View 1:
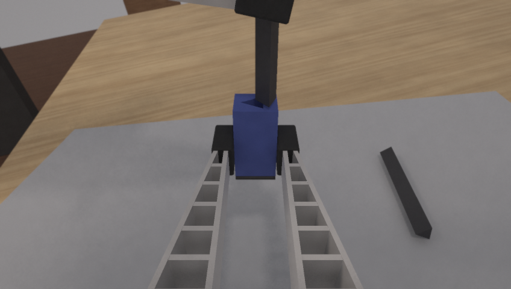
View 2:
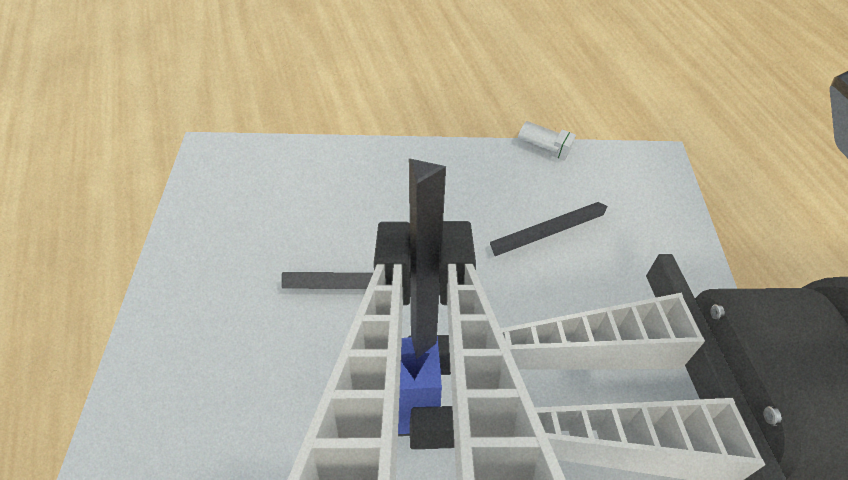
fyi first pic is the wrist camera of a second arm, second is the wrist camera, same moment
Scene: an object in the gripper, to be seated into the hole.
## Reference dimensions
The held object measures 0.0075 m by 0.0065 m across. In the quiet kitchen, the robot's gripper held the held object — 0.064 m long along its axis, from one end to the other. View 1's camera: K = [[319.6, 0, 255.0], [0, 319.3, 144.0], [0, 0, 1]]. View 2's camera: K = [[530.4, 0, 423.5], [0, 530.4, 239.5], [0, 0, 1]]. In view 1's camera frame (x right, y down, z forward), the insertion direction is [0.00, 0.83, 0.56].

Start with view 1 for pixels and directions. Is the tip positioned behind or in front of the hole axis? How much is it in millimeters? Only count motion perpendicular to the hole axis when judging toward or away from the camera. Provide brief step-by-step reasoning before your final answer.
View 1: tip at (266, 102), hole at (255, 102)
View 2: tip at (421, 347), hole at (413, 362)
Let g be the gap along the axis, d the offset away from view 1's camera, and s the offset to the right in view 1
s ≈ 4.0 mm
In view 1 it looks -0.2 mm out along the axis: 0.89 g + 0.45 d - 0.01 s = -0.2
In view 2 it looks 2.2 mm across the axis (right is positive): -1.0 d - 0.02 s = 2.2
Solving: g = 1.0 mm, d = -2.3 mm
Final answer: 2.3 mm in front
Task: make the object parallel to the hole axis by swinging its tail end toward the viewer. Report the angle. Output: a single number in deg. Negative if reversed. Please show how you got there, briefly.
Tip at (266, 102)
20 mm back along its center line: (268, 45)
If it were straight, that would be at (268, 45)
The difference has a component of 0.1 px toward the viewer
At about 0.97 px/mm, that's 0.1 / 0.97 = 0.1 mm
Its tail end leans asin(0.1 / 20) = 0° that way
Final answer: 0
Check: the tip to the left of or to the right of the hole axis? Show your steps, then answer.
Tip at (266, 102), hole at (255, 102)
Gap along the axis ≈ 0.9 mm
Pushed straight in, it lands at (266, 105)
Its miss has a component of 11.3 px to the right
Scale that way ≈ 2.82 px/mm
Offset = 11.3 / 2.82 = 4.0 mm
Final answer: Right
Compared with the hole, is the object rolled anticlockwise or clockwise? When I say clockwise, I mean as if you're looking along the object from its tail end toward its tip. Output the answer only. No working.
Clockwise
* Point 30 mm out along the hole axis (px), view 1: (255, 13)
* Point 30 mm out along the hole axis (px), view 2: (412, 295)
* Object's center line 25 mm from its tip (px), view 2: (422, 292)
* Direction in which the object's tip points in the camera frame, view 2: [-0.01, 0.68, 0.74]
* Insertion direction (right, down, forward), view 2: [-0.01, 0.68, 0.74]
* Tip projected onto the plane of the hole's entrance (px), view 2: (421, 348)
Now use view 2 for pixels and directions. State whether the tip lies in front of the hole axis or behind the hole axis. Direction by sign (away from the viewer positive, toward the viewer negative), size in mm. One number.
4.1
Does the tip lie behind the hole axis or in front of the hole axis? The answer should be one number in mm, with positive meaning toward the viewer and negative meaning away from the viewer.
-4.1
